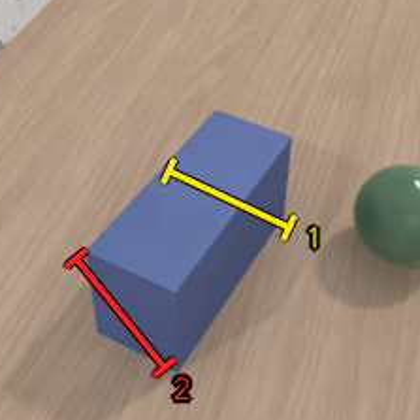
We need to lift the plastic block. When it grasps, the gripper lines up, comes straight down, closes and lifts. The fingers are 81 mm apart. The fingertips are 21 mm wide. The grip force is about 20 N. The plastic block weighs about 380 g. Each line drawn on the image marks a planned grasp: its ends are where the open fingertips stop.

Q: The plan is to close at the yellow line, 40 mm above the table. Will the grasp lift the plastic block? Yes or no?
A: Yes
